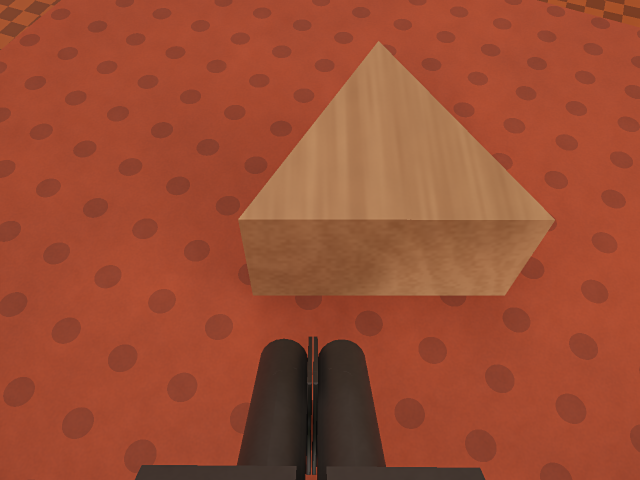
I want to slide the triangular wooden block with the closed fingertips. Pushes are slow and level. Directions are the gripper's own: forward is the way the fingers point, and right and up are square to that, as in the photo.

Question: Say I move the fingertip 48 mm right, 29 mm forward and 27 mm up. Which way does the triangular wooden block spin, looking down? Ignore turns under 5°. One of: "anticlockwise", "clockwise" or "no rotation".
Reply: anticlockwise

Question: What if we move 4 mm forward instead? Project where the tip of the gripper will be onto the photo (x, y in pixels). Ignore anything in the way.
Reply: (312, 368)

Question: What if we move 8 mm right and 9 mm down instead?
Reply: (343, 411)

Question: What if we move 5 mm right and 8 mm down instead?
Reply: (331, 406)
